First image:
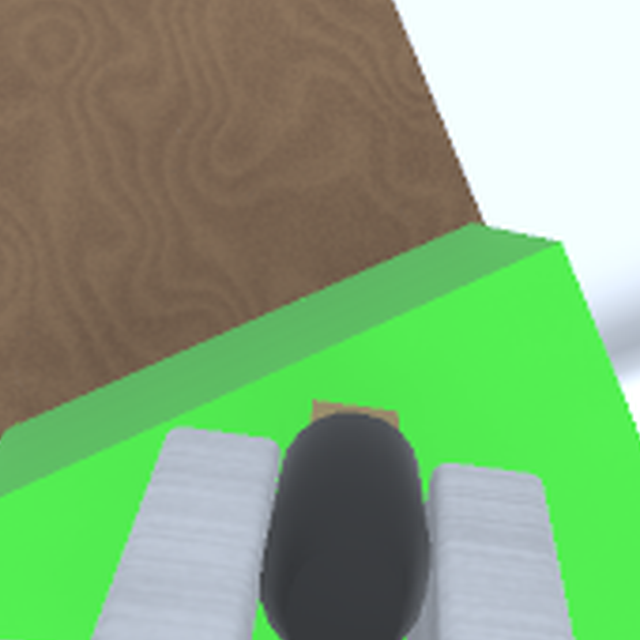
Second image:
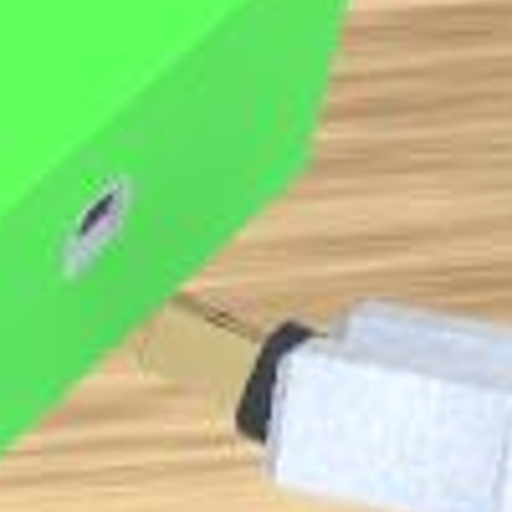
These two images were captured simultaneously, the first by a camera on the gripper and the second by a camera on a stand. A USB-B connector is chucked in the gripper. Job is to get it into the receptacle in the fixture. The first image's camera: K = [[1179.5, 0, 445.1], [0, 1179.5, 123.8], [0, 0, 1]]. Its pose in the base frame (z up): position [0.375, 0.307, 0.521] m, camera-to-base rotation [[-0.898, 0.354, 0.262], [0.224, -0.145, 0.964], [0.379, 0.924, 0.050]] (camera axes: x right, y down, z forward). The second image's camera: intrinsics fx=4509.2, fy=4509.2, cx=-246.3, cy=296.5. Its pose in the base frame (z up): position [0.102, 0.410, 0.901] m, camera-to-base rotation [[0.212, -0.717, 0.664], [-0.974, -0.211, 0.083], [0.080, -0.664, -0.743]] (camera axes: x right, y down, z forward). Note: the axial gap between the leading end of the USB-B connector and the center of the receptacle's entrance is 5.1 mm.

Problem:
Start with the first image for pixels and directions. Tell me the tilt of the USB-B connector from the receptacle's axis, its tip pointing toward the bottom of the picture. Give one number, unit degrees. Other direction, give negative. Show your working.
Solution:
Tip at (349, 442)
30 mm back along its center line: (345, 578)
If it were straight, that would be at (405, 542)
The difference has a component of 33.9 px toward the bottom of the picture
At about 14.59 px/mm, that's 33.9 / 14.59 = 2.3 mm
Its rear end leans asin(2.3 / 30) = 4° that way, so its tip points toward the top of the picture
=> -4
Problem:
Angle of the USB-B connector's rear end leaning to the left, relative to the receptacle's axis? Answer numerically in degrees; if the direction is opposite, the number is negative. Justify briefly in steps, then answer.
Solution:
Tip at (349, 442)
30 mm back along its center line: (345, 578)
If it were straight, that would be at (405, 542)
The difference has a component of 59.6 px to the left
At about 14.32 px/mm, that's 59.6 / 14.32 = 4.2 mm
Its rear end leans asin(4.2 / 30) = 8° that way, so its tip points to the right
=> 8
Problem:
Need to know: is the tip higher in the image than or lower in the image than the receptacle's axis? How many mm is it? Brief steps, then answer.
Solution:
Tip at (349, 442), receptacle at (490, 564)
Gap along the axis ≈ 5.1 mm
Pushed straight in, it lands at (342, 430)
Its miss has a component of 142.6 px toward the top of the picture
Scale that way ≈ 10.12 px/mm
Offset = 142.6 / 10.12 = 14.1 mm
=> 14.1 mm higher
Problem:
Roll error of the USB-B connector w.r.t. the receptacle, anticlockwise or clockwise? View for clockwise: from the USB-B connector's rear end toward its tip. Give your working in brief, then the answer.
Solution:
Across its tip, its midline runs from (307, 436) to (391, 448)
Matched to the receptacle, that would run from (310, 459) to (388, 425)
So it's rolled about 31° clockwise
=> Clockwise
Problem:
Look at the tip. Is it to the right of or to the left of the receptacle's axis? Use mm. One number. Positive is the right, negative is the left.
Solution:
-15.0
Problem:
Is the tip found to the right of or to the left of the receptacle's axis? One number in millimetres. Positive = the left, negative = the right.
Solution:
15.0
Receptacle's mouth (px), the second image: (98, 224)
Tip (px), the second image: (159, 327)
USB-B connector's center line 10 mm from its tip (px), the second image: (244, 366)
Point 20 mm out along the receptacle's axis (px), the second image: (258, 326)
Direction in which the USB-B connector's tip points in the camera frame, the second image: [-0.86, -0.41, 0.30]
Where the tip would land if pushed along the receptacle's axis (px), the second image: (120, 302)
